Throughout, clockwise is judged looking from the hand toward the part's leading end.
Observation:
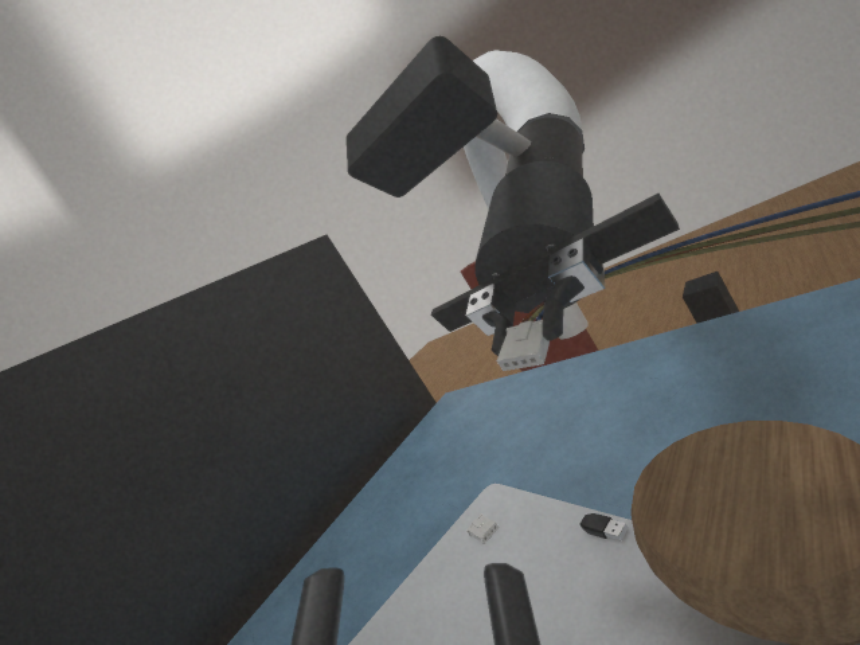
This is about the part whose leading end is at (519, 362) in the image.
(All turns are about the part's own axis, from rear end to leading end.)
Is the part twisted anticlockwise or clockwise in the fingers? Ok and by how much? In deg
Anticlockwise, 8°

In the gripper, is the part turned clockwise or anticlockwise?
Anticlockwise
